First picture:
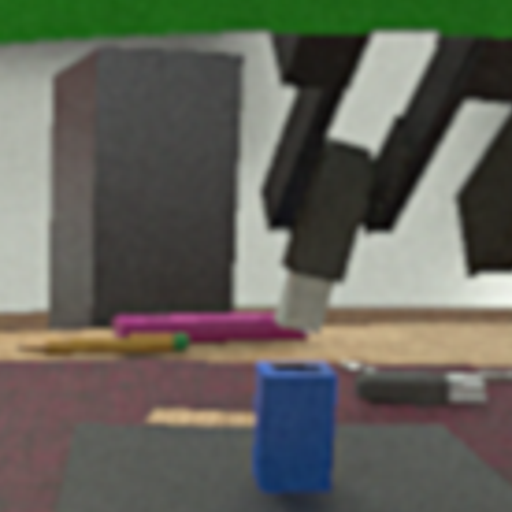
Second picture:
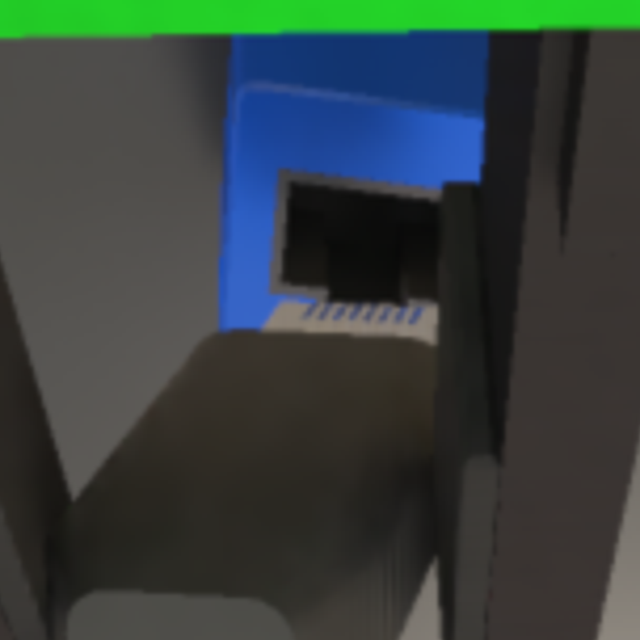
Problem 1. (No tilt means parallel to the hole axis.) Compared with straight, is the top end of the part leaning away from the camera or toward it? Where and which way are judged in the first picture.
Toward
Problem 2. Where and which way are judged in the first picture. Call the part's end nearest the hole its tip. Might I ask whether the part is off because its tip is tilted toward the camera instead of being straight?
No
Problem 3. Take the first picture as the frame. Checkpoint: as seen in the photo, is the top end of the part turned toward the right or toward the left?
right
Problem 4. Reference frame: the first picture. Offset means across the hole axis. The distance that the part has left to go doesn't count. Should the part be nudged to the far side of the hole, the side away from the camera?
No
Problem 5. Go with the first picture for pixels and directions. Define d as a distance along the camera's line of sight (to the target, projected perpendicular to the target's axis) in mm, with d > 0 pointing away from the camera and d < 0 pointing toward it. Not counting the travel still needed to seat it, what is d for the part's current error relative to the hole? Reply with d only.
3.3
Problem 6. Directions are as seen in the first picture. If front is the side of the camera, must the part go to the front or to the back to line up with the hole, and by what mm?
To the front, 3.3 mm.
